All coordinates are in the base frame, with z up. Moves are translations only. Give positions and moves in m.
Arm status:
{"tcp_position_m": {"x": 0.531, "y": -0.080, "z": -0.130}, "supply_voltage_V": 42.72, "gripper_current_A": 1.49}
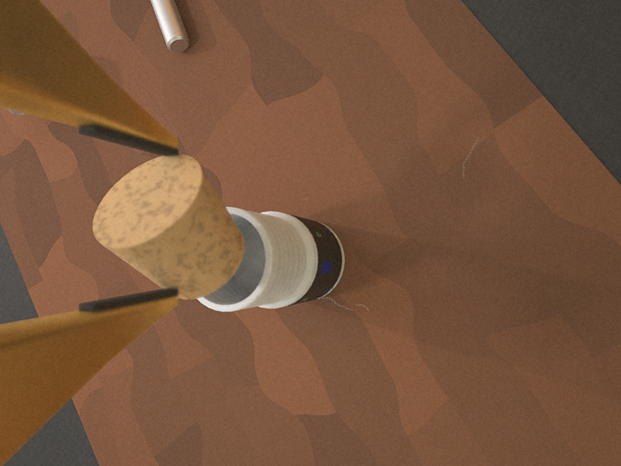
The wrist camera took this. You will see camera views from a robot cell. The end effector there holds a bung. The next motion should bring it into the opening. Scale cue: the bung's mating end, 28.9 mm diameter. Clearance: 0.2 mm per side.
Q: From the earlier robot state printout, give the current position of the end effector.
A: {"x": 0.531, "y": -0.080, "z": -0.130}
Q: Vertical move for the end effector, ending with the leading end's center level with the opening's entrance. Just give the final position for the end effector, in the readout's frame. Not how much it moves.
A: {"x": 0.531, "y": -0.080, "z": -0.141}
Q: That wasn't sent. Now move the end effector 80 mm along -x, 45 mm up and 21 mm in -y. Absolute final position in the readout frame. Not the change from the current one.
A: {"x": 0.451, "y": -0.101, "z": -0.085}
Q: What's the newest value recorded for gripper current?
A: 1.49 A
